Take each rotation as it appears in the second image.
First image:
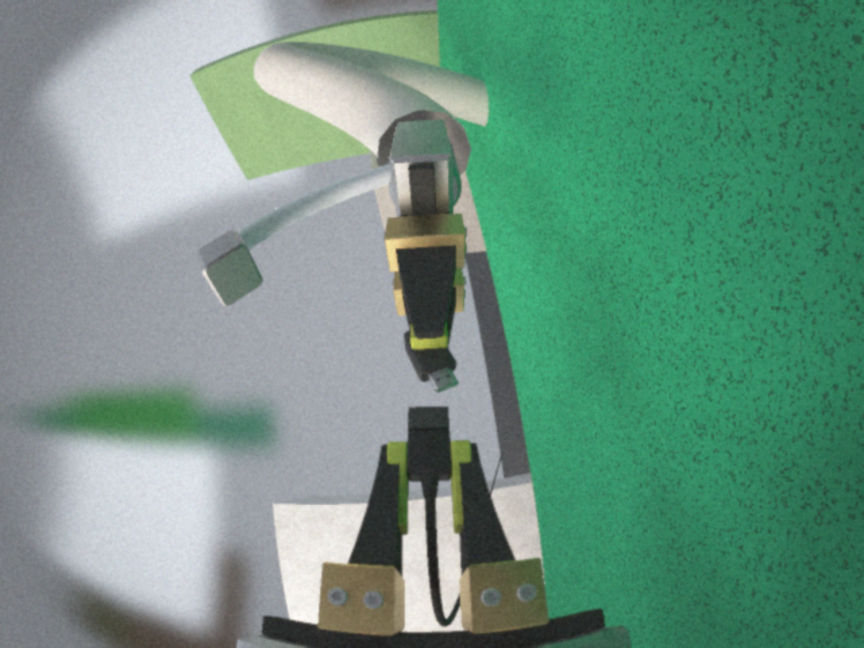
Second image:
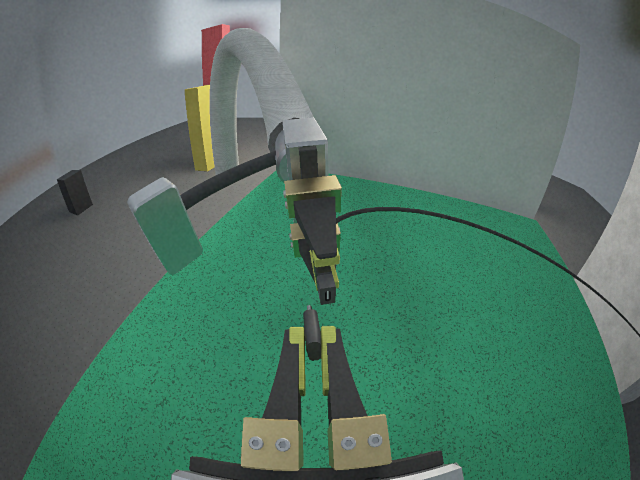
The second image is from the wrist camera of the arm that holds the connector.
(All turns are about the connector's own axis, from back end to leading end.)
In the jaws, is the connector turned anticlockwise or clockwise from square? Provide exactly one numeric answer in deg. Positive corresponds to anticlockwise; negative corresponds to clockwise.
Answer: 2
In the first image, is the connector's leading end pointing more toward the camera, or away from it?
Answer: Toward
